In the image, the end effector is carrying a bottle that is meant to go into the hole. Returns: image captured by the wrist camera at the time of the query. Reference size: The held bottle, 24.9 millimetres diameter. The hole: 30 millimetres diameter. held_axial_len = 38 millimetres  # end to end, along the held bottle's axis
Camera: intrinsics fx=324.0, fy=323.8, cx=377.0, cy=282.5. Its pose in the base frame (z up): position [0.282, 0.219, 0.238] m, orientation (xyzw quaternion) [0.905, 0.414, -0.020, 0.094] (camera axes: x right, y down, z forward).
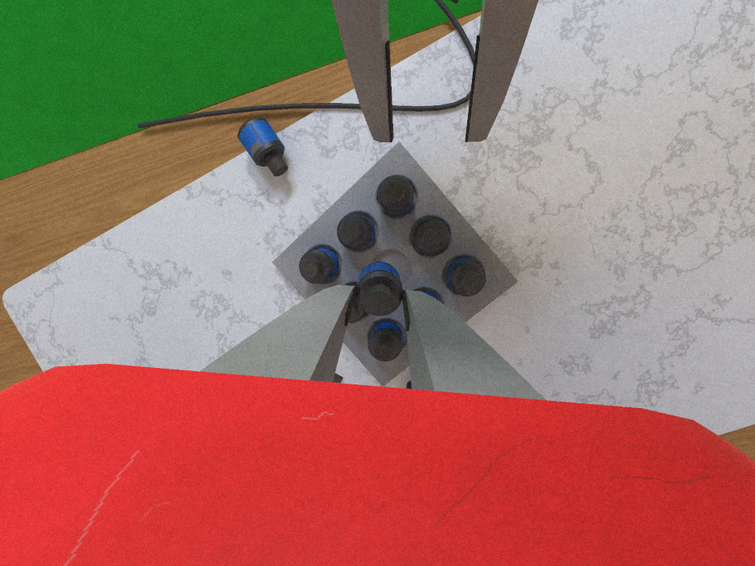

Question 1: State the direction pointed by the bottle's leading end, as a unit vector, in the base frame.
[-0.18, 0.01, -0.98]

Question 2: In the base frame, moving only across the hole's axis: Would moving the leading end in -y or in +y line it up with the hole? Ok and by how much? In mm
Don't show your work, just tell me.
2.7 mm +y

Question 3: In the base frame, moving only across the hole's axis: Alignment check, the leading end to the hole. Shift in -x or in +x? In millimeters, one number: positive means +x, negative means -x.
1.8

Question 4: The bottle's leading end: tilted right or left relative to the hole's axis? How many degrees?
6° left

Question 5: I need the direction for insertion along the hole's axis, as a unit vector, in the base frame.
[0.00, 0.00, -1.00]

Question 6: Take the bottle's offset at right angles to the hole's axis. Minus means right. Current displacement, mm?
3.2 mm

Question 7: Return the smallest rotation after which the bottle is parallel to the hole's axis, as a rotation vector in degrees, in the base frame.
[0, -10, 0]

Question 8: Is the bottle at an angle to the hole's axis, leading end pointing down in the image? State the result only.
no

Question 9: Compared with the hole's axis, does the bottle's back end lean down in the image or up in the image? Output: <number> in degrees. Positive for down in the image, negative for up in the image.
8

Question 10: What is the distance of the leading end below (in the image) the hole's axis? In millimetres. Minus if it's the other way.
0.4

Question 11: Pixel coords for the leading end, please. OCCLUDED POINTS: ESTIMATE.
x=379, y=281

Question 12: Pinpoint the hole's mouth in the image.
x=391, y=269

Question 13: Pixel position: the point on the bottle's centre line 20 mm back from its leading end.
x=379, y=291

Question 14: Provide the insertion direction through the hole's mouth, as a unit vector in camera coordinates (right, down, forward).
[0.11, -0.15, 0.98]

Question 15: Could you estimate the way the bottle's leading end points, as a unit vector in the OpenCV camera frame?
[0.00, -0.29, 0.96]

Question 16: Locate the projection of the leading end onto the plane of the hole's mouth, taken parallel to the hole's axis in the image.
x=387, y=270

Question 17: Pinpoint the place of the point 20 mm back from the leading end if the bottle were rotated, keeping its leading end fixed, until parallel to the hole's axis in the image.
x=375, y=286
